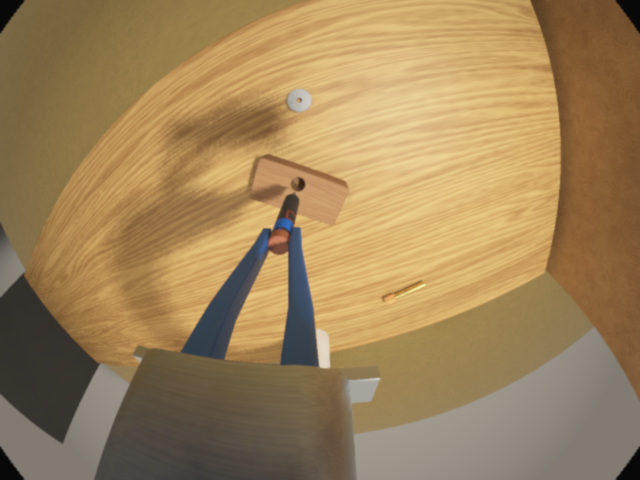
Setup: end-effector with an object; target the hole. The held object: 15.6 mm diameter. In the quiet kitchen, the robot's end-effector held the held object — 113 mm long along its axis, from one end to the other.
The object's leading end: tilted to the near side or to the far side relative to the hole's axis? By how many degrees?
0°
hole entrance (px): (298, 184)
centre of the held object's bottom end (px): (294, 192)
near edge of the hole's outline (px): (300, 177)
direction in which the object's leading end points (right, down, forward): [0.00, -0.51, 0.86]

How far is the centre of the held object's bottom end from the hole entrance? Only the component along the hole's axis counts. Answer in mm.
Unclear from this far: roughly 8 to 38 mm. A closer look would settle it.
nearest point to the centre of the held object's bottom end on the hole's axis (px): (295, 191)
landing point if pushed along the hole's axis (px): (297, 184)
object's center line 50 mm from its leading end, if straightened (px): (289, 209)
